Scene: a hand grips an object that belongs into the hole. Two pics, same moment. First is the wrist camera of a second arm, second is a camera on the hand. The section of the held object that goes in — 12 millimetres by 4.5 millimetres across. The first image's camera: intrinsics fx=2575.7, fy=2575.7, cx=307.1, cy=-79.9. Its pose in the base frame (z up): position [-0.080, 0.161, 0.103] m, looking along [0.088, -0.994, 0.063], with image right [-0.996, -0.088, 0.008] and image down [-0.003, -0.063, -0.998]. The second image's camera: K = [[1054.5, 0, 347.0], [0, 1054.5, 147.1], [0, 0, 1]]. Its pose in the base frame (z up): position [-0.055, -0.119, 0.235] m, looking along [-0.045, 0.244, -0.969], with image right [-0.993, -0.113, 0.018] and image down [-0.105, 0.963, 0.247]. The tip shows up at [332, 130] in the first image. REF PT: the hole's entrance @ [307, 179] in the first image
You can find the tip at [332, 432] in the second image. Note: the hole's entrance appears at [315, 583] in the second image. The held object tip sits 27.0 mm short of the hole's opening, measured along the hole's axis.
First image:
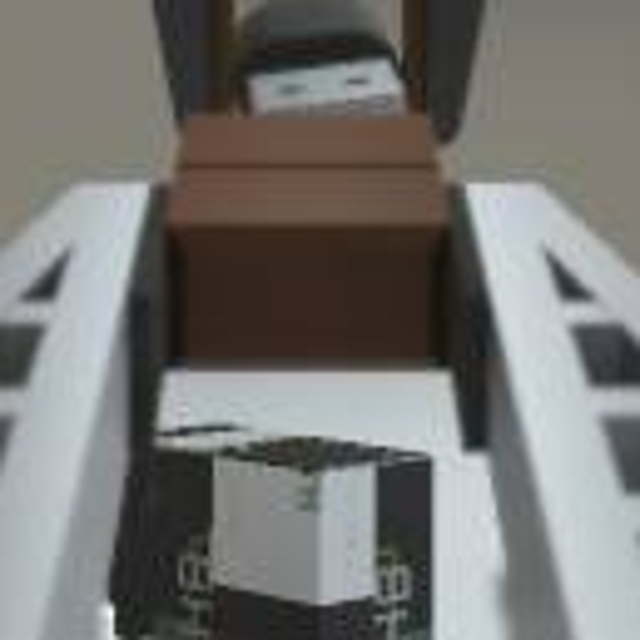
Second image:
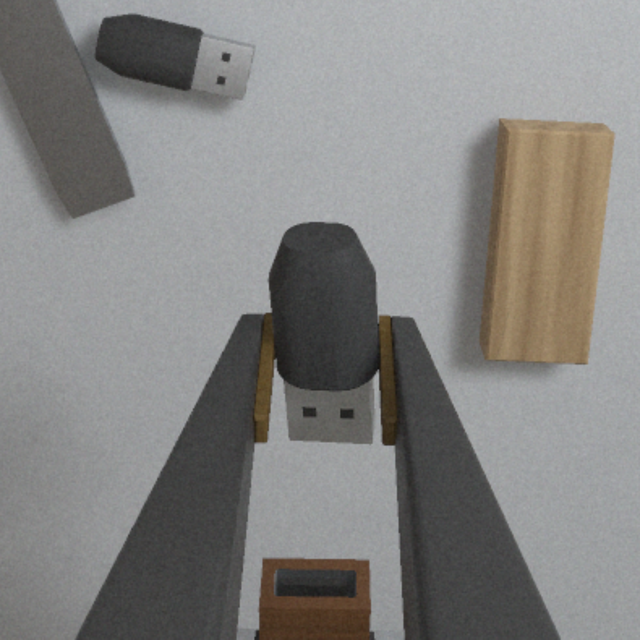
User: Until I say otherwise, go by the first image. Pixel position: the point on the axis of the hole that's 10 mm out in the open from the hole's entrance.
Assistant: [307, 142]
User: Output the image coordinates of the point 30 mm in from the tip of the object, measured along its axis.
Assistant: [306, 44]
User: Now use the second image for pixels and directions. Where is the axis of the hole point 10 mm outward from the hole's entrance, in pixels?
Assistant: [316, 536]
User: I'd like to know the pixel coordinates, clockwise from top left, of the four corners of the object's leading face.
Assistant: [293, 419], [375, 423], [372, 445], [288, 441]
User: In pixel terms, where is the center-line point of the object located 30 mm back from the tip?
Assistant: [321, 258]
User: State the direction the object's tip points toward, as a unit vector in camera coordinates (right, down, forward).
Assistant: [0.04, 0.88, 0.47]
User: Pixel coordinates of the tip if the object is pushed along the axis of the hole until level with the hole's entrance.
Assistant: [329, 564]
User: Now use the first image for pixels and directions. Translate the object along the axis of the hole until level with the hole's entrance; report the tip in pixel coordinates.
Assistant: [336, 228]
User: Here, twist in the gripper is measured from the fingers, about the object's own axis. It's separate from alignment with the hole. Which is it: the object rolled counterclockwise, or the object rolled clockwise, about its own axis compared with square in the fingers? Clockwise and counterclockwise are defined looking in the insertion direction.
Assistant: Clockwise
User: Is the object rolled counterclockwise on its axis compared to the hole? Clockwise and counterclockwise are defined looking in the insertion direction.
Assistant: No
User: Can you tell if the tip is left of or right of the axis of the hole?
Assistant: Right
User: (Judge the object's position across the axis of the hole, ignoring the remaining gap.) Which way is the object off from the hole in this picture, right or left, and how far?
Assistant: Right, 1.9 mm
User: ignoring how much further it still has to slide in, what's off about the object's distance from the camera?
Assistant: it's too far
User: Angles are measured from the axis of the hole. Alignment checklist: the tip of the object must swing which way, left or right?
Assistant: left
